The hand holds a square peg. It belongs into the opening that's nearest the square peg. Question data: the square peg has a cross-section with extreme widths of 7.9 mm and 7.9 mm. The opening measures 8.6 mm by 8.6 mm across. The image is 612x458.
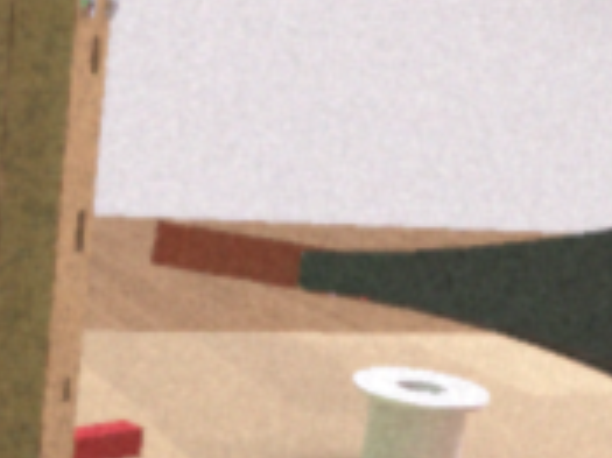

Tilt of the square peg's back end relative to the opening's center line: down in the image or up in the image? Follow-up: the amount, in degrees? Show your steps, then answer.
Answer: Tip at x=160, y=243
20 mm back along its center line: x=265, y=261
If it were straight, that would be at x=270, y=257
The difference has a component of 5.0 px down in the image
At about 5.64 px/mm, that's 5.0 / 5.64 = 0.9 mm
Its back end leans asin(0.9 / 20) = 3° that way, so its tip points up in the image
Answer: 3° down
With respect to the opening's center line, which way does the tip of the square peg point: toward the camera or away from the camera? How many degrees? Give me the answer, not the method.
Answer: 13° away
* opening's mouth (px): x=80, y=233
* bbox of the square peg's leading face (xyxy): [149, 219, 171, 266]
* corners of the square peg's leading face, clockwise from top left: x=157, y=219, x=171, y=224, x=163, y=266, x=149, y=263
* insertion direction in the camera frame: [-0.98, -0.14, 0.15]
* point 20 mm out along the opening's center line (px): x=187, y=246
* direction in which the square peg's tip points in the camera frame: [-0.91, -0.20, 0.36]
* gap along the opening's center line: 15.2 mm
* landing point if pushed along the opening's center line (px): x=79, y=234
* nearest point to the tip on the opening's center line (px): x=161, y=242
